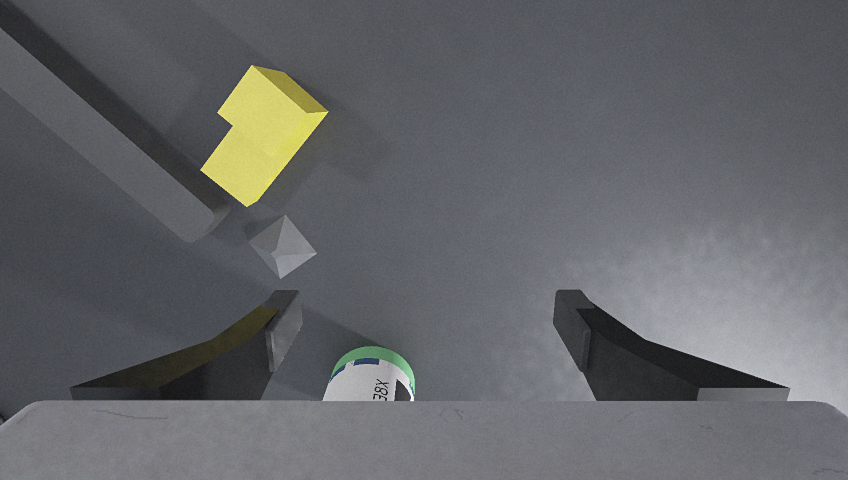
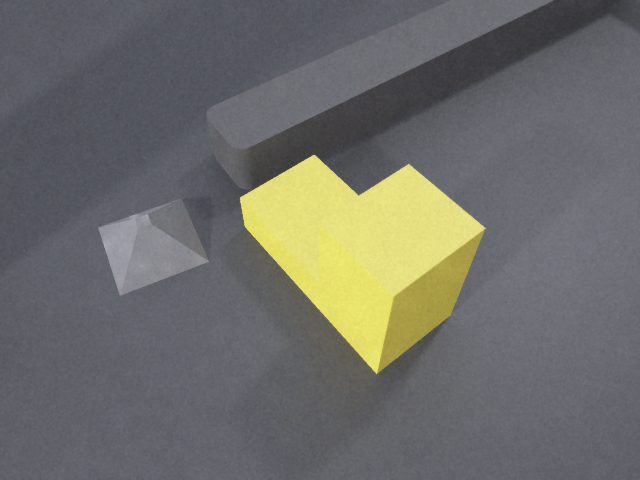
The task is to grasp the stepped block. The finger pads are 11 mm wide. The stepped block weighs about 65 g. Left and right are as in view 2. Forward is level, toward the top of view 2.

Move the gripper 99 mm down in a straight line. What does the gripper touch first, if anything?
Nothing
